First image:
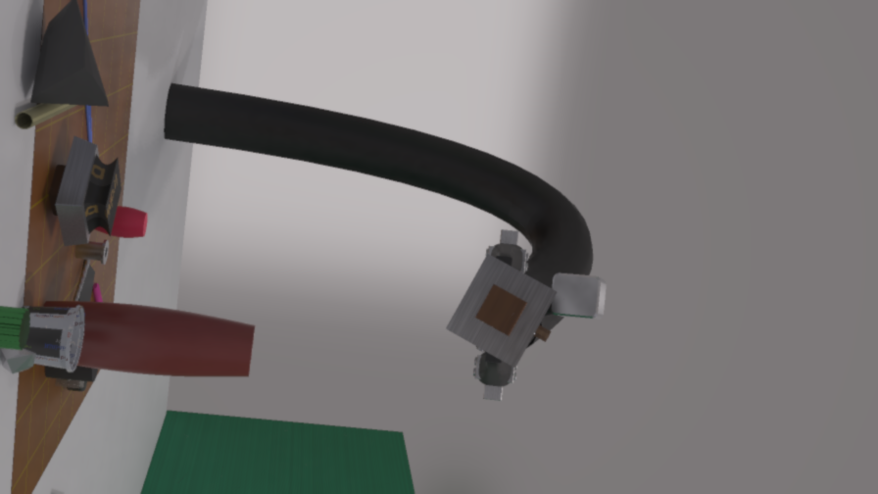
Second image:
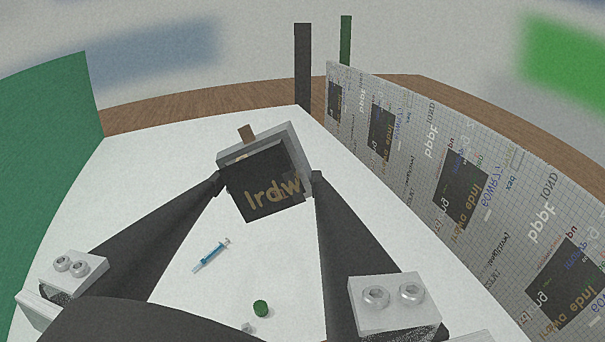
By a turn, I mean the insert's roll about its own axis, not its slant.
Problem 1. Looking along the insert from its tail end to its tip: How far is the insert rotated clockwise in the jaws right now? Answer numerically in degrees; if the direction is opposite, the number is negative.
-23
